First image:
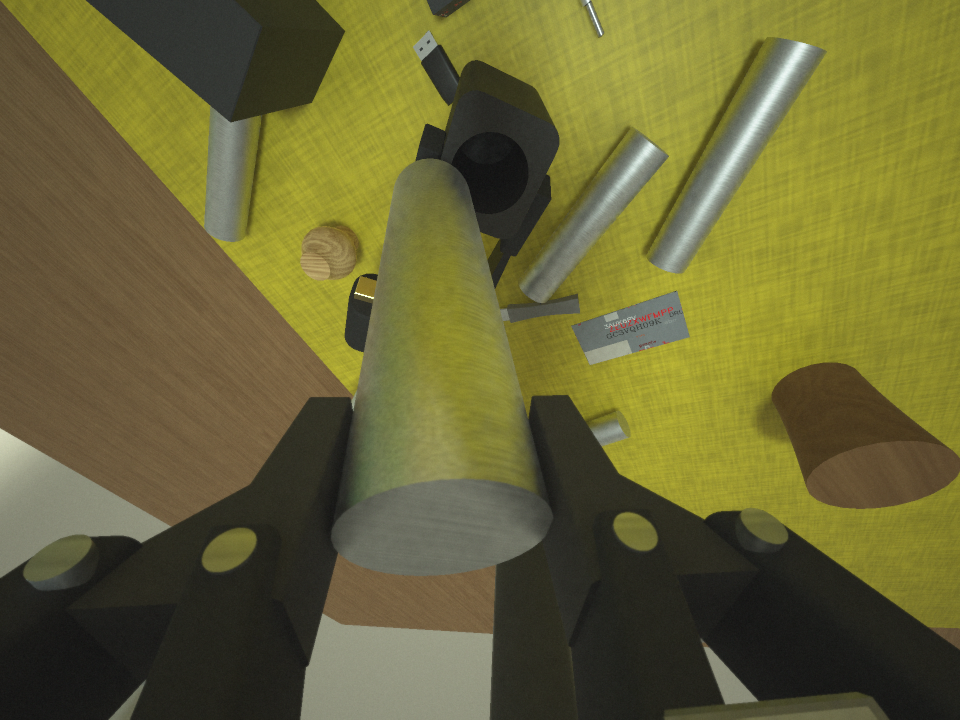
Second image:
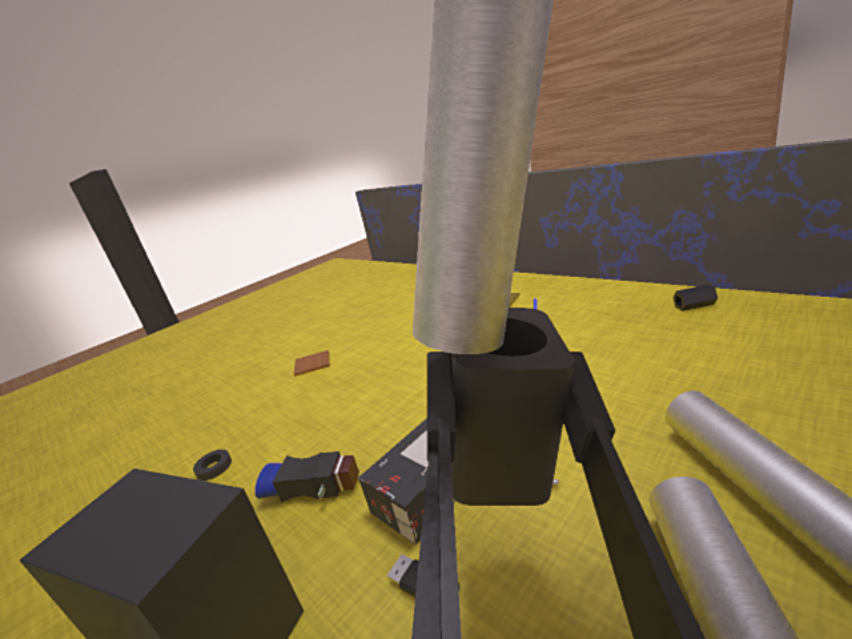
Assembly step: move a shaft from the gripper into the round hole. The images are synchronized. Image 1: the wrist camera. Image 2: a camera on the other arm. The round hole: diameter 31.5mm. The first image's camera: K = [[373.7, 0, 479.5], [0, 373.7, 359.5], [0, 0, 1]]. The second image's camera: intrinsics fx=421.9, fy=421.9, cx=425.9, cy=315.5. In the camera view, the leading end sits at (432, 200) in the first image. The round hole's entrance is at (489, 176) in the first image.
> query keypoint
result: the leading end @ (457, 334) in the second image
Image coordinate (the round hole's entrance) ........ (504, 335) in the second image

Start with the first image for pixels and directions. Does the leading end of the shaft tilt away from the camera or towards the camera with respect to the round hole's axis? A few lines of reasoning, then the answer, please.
Leading end at (432, 200)
50 mm back along its center line: (434, 260)
If it were straight, that would be at (418, 270)
The difference has a component of 10.5 px towards the camera
At about 2.84 px/mm, that's 10.5 / 2.84 = 3.7 mm
Its back end leans asin(3.7 / 50) = 4° that way, so its leading end points away from the camera
So: away
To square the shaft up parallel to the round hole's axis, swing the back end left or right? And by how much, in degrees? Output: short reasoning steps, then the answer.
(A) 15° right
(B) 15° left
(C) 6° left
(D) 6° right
Leading end at (432, 200)
50 mm back along its center line: (434, 260)
If it were straight, that would be at (418, 270)
The difference has a component of 15.7 px right
At about 3.3 px/mm, that's 15.7 / 3.3 = 4.8 mm
Its back end leans asin(4.8 / 50) = 6° that way, so its leading end points left
So: C
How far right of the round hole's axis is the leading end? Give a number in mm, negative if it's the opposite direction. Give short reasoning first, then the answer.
Leading end at (432, 200), round hole at (489, 176)
Gap along the axis ≈ 7.9 mm
Pushed straight in, it lands at (433, 192)
Its miss has a component of 54.2 px left
Scale that way ≈ 2.45 px/mm
Offset = 54.2 / 2.45 = 22.1 mm
So: -22.1
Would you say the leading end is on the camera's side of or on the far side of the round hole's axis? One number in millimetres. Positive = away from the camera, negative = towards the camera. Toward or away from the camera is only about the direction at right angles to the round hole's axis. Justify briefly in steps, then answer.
The first image: leading end at (432, 200), round hole at (489, 176)
The second image: leading end at (457, 334), round hole at (504, 335)
Let g be the gap along the axis, d the offset away from the first image's camera, and s the offset to the right in the first image
s ≈ -22.1 mm
In the first image it looks 7.1 mm out along the axis: 0.34 g + 0.92 d + 0.18 s = 7.1
In the second image it looks -1.4 mm out along the axis: 0.89 g - 0.41 d + 0.21 s = -1.4
Solving: g = 7.9 mm, d = 9.1 mm
So: +9.1
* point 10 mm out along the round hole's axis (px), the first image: (490, 185)
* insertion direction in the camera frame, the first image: [-0.01, -0.72, 0.69]
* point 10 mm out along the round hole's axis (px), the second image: (506, 311)
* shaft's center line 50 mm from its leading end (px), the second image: (474, 181)
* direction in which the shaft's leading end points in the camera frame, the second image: [-0.07, 0.94, 0.34]
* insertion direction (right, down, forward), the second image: [0.00, 0.90, 0.43]
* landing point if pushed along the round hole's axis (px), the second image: (456, 354)
